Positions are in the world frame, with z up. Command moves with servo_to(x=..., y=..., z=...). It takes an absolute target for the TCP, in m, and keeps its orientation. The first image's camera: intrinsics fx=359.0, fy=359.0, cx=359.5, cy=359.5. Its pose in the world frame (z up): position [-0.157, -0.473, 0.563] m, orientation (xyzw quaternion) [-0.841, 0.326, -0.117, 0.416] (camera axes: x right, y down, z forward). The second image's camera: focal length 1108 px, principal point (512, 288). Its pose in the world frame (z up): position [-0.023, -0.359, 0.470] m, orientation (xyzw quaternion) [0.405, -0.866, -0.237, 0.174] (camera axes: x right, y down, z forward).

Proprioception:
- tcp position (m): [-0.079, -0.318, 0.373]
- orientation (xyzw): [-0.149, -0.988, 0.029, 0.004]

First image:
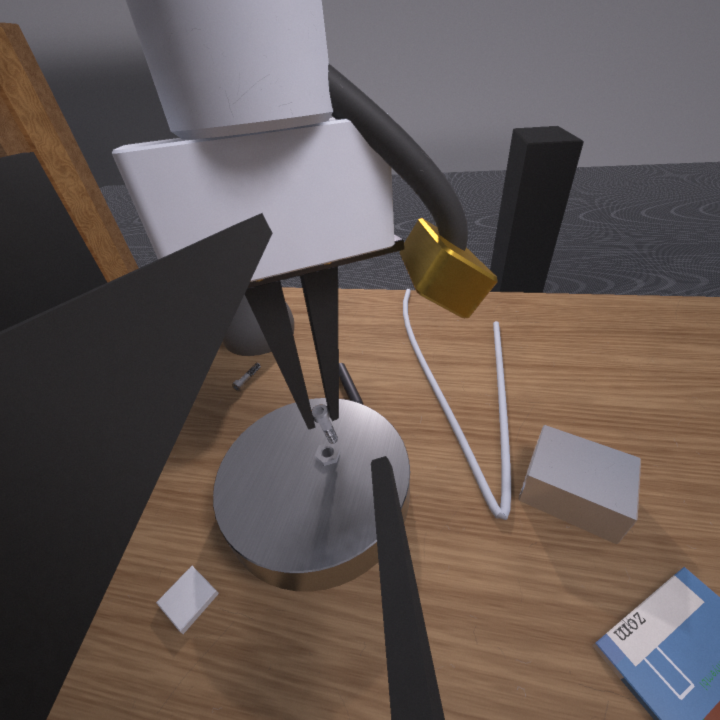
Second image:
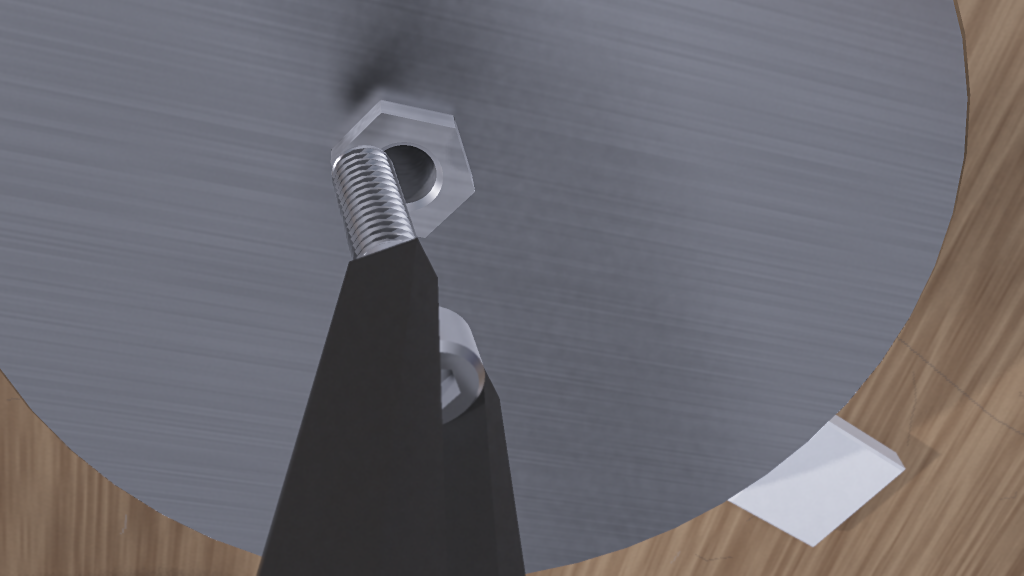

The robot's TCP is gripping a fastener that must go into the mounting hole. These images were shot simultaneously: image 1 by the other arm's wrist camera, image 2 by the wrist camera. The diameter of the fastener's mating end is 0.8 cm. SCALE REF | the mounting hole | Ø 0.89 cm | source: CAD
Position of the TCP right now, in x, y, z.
[-0.079, -0.318, 0.373]
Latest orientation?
[-0.149, -0.988, 0.029, 0.004]
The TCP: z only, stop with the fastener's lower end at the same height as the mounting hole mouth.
servo_to(x=-0.079, y=-0.318, z=0.365)
